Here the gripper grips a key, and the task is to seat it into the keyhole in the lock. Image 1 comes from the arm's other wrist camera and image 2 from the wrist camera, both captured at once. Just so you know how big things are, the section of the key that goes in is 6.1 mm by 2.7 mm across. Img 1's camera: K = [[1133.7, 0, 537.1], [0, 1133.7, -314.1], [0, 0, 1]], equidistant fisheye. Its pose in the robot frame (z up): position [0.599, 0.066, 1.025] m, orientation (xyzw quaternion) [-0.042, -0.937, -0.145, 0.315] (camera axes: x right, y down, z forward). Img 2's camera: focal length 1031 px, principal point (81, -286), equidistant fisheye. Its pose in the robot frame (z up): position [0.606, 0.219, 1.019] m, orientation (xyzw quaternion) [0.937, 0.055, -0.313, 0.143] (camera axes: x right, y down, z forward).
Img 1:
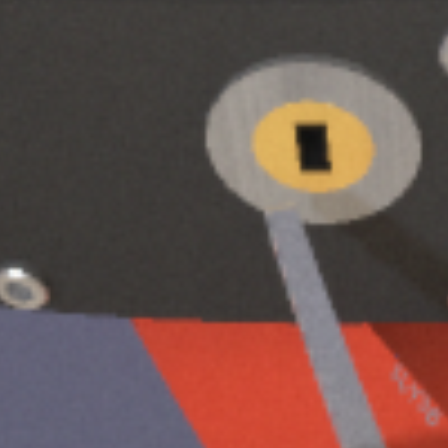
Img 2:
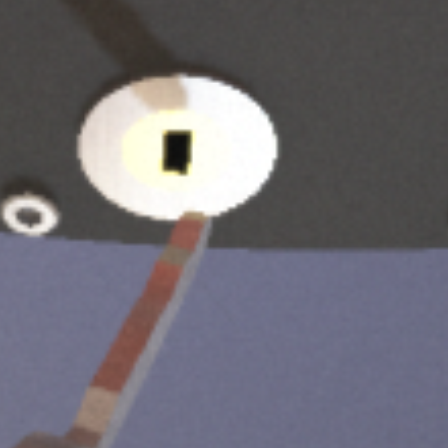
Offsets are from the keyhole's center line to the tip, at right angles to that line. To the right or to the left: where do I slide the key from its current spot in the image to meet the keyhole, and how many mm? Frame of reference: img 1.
To the right, 2.6 mm
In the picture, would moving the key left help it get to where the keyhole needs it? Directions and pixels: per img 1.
No
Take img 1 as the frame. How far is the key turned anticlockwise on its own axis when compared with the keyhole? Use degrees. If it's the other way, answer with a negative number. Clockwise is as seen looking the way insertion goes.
+1
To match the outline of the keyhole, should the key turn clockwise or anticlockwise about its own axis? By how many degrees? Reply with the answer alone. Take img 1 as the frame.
1 degree clockwise
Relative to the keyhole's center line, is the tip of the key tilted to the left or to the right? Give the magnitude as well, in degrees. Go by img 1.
17 degrees left
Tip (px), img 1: (278, 211)
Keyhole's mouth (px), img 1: (313, 148)
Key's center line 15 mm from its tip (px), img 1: (318, 328)
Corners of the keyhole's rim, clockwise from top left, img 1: (293, 122), (326, 122), (331, 172), (300, 172)
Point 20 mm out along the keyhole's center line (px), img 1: (300, 293)
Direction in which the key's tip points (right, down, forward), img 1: [-0.39, -0.30, 0.87]
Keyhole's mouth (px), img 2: (177, 152)
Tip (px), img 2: (199, 218)
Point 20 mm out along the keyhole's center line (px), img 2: (170, 286)
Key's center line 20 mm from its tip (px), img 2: (130, 357)
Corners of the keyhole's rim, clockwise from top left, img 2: (164, 129), (193, 130), (189, 174), (160, 172)
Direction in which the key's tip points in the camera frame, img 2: [0.39, -0.26, 0.89]
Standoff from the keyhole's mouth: 9.8 mm
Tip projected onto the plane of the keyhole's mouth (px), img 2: (200, 155)
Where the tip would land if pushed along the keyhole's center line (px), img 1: (287, 145)
